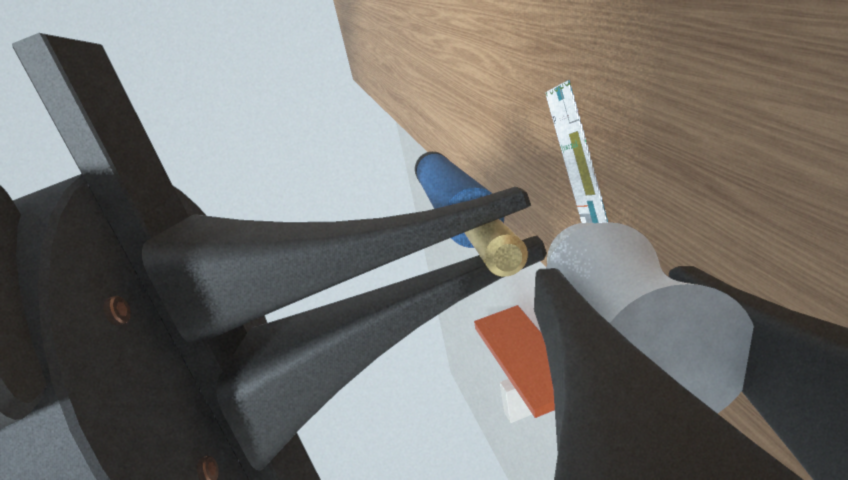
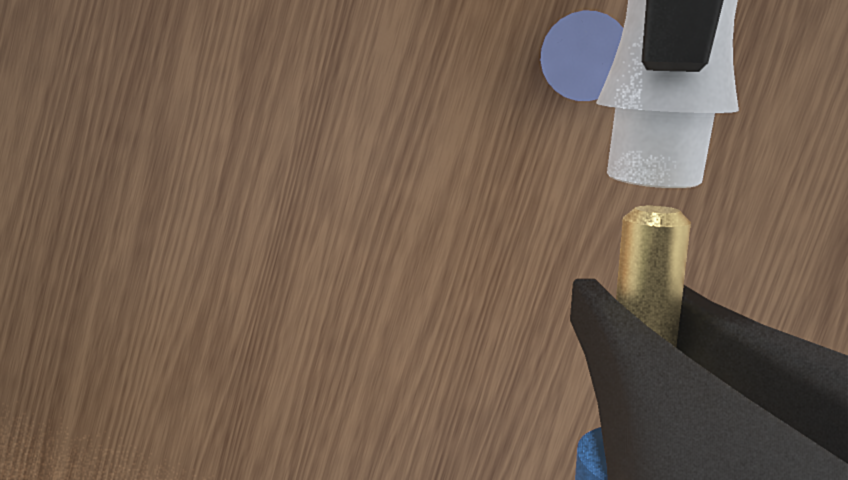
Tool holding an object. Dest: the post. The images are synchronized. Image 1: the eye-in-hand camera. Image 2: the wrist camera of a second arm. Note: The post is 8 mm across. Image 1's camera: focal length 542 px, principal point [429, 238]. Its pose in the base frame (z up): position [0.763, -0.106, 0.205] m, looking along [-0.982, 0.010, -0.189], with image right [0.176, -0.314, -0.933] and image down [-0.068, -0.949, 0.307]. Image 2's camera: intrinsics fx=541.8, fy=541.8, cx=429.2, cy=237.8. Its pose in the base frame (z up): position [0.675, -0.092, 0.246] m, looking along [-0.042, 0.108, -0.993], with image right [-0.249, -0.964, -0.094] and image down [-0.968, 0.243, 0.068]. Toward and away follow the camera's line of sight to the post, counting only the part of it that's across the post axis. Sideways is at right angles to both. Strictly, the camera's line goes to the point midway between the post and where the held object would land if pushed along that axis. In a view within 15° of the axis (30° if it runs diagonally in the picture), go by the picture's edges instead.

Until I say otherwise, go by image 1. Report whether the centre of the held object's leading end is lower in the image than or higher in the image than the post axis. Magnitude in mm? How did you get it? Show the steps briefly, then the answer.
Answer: Leading end at [583, 257], post at [507, 257]
Gap along the axis ≈ 2.3 mm
Pushed straight on, it lands at [578, 254]
Its miss has a component of 2.1 px toward the top of the picture
Scale that way ≈ 5.3 px/mm
Offset = 2.1 / 5.3 = 0.4 mm
So: 0.4 mm higher

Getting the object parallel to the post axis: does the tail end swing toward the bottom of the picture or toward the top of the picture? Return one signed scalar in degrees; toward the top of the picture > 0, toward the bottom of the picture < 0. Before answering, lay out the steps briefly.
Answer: Leading end at [583, 257]
30 mm back along its center line: [652, 334]
If it were straight, that would be at [670, 322]
The difference has a component of 11.7 px toward the bottom of the picture
At about 7.47 px/mm, that's 11.7 / 7.47 = 1.6 mm
Its tail end leans asin(1.6 / 30) = 3° that way, so its leading end points toward the top of the picture
So: 3

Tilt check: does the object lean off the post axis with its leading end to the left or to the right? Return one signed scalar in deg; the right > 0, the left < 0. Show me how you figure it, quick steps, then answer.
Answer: Leading end at [583, 257]
30 mm back along its center line: [652, 334]
If it were straight, that would be at [670, 322]
The difference has a component of 16.7 px to the left
At about 7.63 px/mm, that's 16.7 / 7.63 = 2.2 mm
Its tail end leans asin(2.2 / 30) = 4° that way, so its leading end points to the right
So: 4
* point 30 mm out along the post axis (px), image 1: [562, 321]
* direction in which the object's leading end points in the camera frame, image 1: [-0.02, -0.29, 0.96]
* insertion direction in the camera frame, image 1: [-0.09, -0.24, 0.97]
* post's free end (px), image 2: [657, 209]
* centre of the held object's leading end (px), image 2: [652, 178]
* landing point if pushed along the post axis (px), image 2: [651, 193]

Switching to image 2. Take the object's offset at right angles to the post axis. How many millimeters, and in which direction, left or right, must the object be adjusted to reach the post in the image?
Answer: 0.9 mm, right

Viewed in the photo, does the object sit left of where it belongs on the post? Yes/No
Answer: Yes
